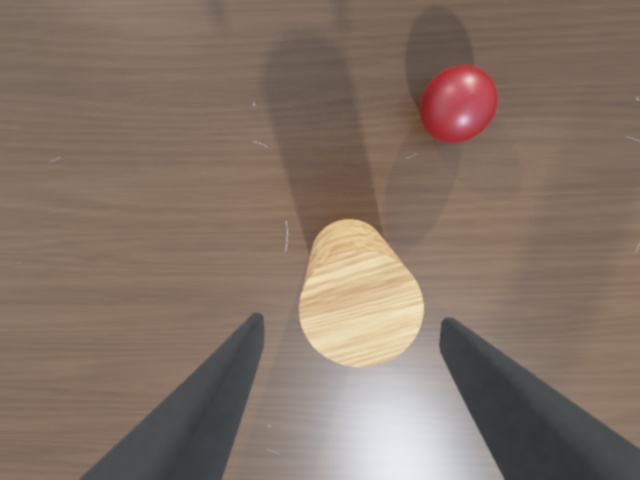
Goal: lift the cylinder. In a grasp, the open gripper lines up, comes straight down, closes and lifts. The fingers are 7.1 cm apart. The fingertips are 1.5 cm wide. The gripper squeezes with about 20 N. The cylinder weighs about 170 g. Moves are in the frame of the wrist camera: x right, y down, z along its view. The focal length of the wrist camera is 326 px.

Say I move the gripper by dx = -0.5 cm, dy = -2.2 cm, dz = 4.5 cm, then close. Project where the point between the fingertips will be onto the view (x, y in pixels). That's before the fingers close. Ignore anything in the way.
(333, 268)

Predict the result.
A finger hits the cylinder on the way in.

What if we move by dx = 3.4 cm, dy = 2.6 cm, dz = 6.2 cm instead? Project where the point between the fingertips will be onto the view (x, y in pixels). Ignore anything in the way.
(398, 347)

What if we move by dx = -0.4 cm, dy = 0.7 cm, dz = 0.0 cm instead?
(342, 348)

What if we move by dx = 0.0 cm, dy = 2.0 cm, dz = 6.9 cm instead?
(340, 333)

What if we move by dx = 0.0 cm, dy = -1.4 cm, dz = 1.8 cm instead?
(347, 291)
